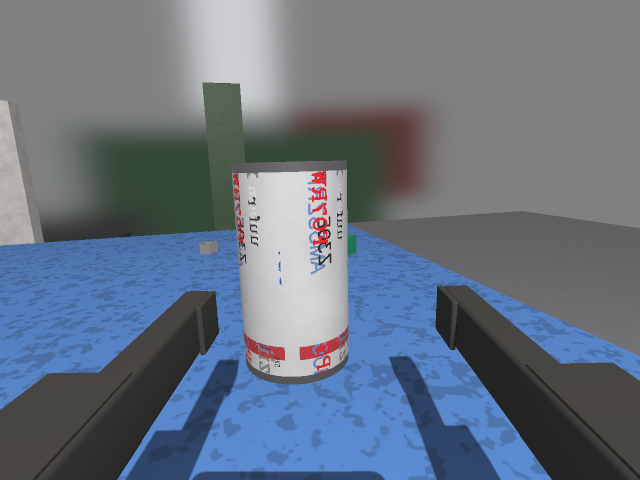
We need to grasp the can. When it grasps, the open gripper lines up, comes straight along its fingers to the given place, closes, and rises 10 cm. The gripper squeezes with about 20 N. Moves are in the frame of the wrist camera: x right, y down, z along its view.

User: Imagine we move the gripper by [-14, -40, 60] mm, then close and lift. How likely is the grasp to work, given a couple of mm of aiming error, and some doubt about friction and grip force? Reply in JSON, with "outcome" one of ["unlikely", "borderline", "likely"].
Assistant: {"outcome": "likely"}

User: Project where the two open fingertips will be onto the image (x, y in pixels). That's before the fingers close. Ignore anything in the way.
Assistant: [223, 222] and [379, 218]

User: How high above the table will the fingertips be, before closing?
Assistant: 89 mm

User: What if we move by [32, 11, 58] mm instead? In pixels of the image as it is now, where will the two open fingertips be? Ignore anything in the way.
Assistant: [300, 310] and [458, 306]

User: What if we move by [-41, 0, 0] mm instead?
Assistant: [118, 311] and [336, 307]

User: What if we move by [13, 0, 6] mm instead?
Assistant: [250, 308] and [460, 303]
